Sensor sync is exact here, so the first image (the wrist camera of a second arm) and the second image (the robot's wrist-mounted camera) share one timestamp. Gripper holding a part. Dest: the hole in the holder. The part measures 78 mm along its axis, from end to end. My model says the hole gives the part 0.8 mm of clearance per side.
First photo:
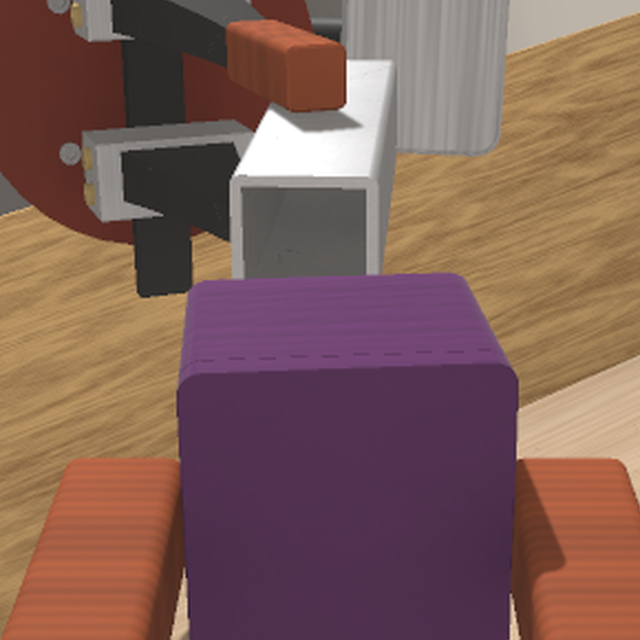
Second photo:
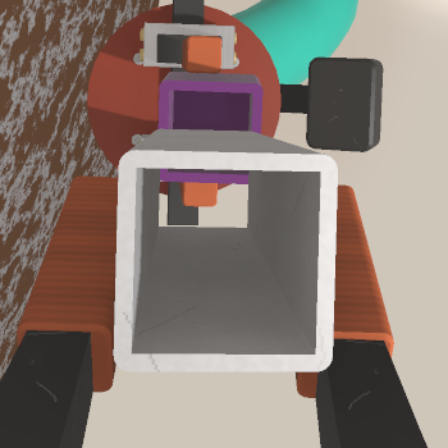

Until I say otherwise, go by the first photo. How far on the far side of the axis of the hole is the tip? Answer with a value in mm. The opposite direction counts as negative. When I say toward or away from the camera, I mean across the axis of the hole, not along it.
0.0
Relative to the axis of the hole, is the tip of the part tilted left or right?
left
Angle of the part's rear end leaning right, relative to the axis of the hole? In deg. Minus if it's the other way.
9
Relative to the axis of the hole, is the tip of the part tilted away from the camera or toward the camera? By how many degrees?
1 deg away
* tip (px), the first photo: (304, 247)
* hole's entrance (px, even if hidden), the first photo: (330, 407)
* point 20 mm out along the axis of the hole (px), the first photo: (318, 337)
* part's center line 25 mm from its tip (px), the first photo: (320, 194)
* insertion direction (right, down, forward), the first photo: [0.08, 0.33, -0.94]
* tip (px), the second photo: (204, 182)
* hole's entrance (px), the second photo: (209, 132)
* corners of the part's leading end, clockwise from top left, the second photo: (152, 128), (258, 131), (255, 236), (149, 234)
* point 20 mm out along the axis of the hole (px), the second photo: (208, 147)
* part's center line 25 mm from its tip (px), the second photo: (208, 197)
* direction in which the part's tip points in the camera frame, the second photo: [-0.08, -0.01, 1.00]
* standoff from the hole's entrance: 56.1 mm
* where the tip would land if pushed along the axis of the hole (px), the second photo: (209, 132)
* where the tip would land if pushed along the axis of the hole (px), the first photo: (332, 407)
